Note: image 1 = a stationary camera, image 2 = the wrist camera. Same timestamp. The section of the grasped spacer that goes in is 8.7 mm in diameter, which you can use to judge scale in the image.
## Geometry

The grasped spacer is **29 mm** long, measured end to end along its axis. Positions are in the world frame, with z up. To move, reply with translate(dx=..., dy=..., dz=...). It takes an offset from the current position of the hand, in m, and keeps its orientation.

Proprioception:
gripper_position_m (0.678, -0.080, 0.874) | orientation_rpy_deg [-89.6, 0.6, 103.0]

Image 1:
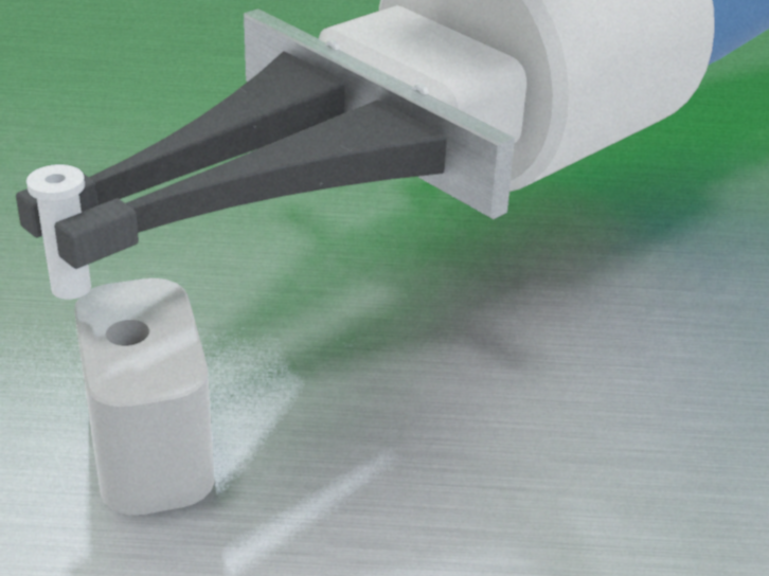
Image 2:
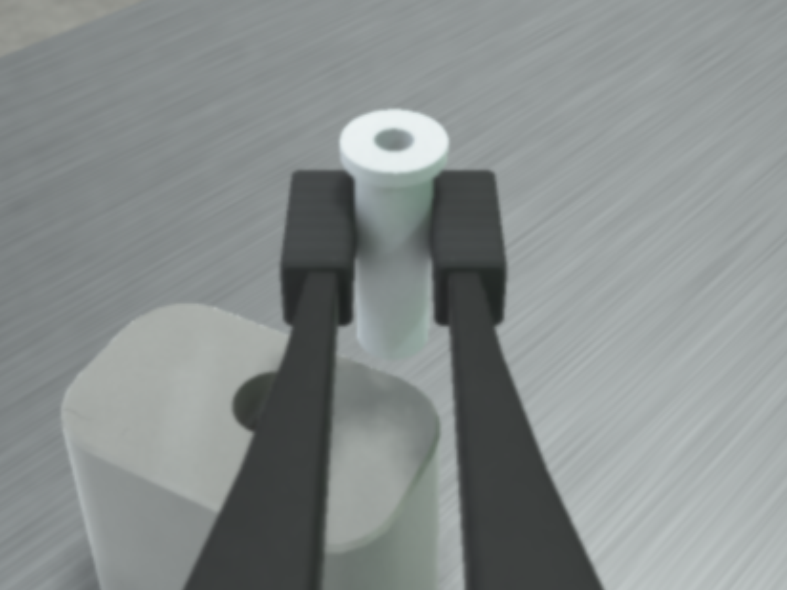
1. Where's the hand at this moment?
(0.678, -0.080, 0.874)
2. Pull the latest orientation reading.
[-89.6, 0.6, 103.0]
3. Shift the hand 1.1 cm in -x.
translate(dx=-0.011, dy=0.000, dz=0.000)
